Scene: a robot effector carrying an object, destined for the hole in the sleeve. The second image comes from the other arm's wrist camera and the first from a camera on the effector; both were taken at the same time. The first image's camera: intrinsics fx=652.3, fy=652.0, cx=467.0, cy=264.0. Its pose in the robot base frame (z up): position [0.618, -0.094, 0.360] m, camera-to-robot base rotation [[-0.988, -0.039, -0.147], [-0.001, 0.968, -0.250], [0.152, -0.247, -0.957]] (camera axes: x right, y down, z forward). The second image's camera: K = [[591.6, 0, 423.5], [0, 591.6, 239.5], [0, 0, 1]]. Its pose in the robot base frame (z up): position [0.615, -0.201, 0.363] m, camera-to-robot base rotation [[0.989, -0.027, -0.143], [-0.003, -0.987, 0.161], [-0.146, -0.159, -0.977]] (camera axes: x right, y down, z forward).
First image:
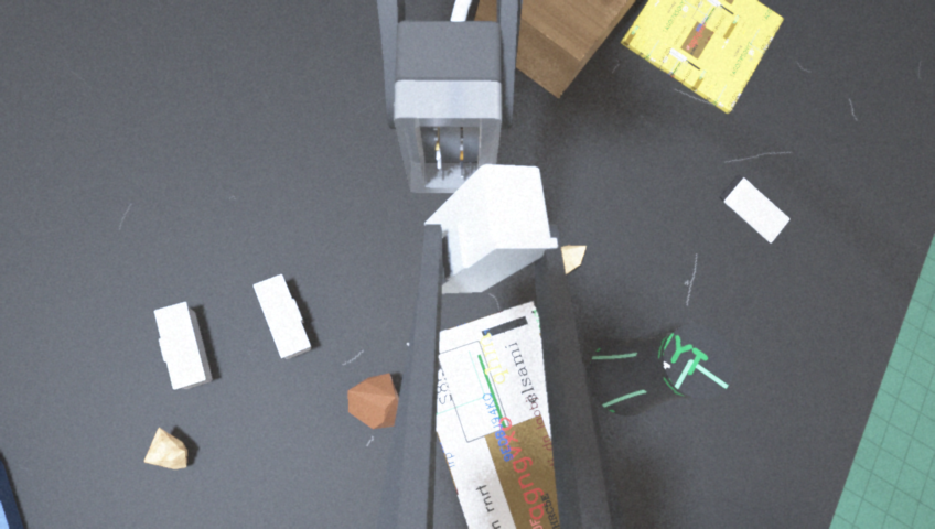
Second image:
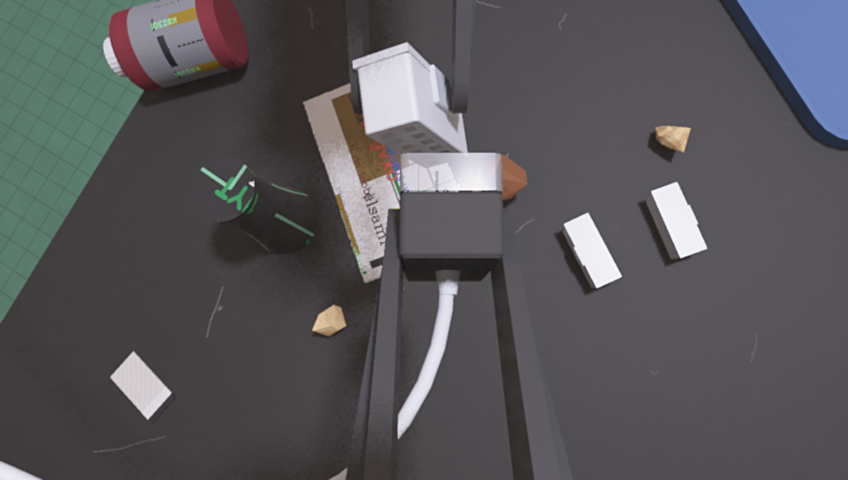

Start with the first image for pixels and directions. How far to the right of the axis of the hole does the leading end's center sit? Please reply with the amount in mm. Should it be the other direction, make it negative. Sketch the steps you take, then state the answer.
Leading end at (476, 197), hole at (449, 160)
Gap along the axis ≈ 9.7 mm
Pushed straight in, it lands at (476, 160)
Its miss has a component of 27.2 px to the right
Scale that way ≈ 4.0 px/mm
Offset = 27.2 / 4.0 = 6.8 mm
Answer: 6.8
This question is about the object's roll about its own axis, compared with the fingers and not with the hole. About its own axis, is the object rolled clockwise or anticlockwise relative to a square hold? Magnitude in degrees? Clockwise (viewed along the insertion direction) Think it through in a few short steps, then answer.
Across its leading end, its midline runs from (449, 197) to (503, 198)
Square in the fingers, that would run from (447, 201) to (506, 194)
So it's rolled about 23° clockwise
Answer: Clockwise, 23°
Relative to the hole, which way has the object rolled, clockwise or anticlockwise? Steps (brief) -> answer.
Across its leading end, its midline runs from (449, 197) to (503, 198)
Matched to the hole, that would run from (447, 201) to (506, 194)
So it's rolled about 23° clockwise
Answer: Clockwise
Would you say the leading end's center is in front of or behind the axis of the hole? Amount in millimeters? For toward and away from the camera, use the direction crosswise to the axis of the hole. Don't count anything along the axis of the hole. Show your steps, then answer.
The first image: leading end at (476, 197), hole at (449, 160)
The second image: leading end at (421, 147), hole at (447, 182)
Let g be the gap along the axis, d the offset away from the first image's camera, and s the offset to the right in the first image
s ≈ 6.8 mm
In the first image it looks 8.9 mm out along the axis: 0.93 g + 0.38 d - 0.01 s = 8.9
In the second image it looks 9.5 mm out along the axis: 0.96 g - 0.28 d + 0.01 s = 9.5
Solving: g = 9.7 mm, d = -0.3 mm
Answer: In front, 0.3 mm
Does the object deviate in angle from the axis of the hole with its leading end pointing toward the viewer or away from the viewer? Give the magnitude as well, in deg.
Away, 1°
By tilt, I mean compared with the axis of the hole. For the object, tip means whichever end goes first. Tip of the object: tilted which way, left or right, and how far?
8° to the left
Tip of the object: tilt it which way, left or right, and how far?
8° to the right
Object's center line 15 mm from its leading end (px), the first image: (485, 256)
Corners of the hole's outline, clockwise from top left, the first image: (414, 126), (481, 126), (477, 187), (424, 187)
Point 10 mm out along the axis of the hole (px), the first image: (449, 198)
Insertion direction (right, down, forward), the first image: [0.00, -0.97, 0.23]
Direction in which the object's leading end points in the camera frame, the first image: [-0.13, -0.96, 0.24]
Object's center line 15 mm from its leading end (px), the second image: (414, 95)
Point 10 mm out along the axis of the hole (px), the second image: (446, 146)
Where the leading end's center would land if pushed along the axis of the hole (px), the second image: (421, 182)
